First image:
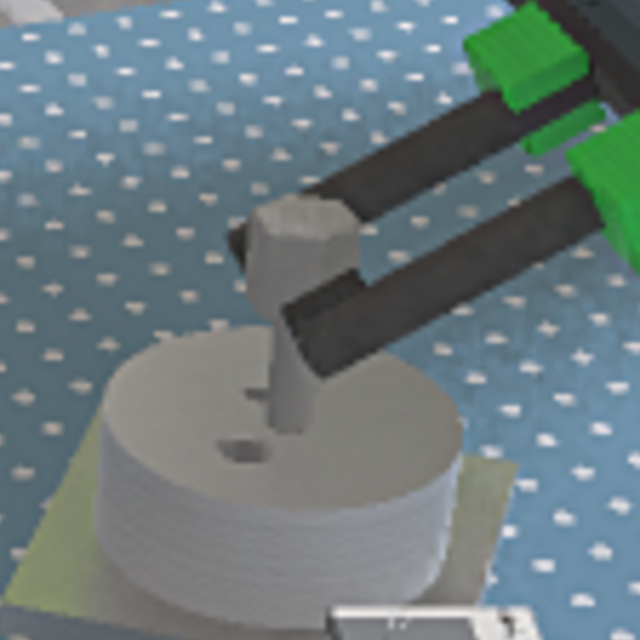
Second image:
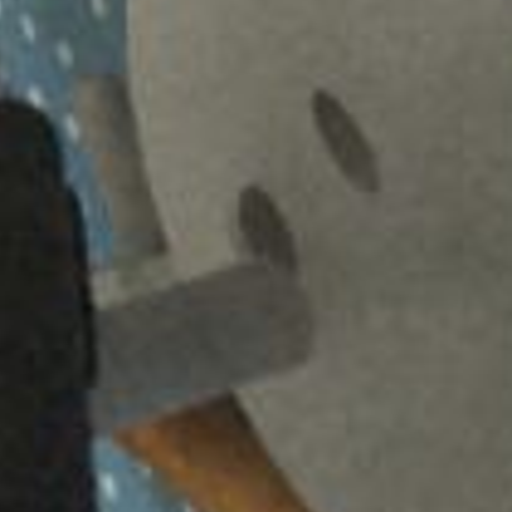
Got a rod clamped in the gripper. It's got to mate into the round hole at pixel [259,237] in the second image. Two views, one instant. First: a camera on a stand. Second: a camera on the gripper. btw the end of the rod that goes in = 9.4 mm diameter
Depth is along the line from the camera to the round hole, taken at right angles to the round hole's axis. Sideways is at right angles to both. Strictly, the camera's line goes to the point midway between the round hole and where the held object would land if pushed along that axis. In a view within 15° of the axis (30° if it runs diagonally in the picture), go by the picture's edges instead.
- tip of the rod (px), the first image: (289, 426)
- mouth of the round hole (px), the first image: (245, 448)
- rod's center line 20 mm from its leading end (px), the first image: (296, 336)
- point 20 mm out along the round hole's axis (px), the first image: (255, 360)
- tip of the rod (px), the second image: (287, 307)
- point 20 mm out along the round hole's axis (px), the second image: (91, 302)
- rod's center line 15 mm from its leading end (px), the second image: (153, 353)
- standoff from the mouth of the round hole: 3.9 mm
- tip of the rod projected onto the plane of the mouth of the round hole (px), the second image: (320, 294)
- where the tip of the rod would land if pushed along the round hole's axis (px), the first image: (287, 442)
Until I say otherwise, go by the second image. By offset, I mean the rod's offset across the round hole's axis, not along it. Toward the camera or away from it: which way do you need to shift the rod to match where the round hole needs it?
Away
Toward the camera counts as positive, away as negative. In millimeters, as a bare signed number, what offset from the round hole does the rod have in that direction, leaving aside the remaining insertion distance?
6.3
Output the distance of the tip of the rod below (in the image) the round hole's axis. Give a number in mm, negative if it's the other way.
6.4
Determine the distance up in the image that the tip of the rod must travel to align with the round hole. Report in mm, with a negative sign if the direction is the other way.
6.4
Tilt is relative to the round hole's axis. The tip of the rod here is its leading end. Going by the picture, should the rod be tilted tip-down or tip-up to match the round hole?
tip-up
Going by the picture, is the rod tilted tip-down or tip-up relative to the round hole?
tip-down
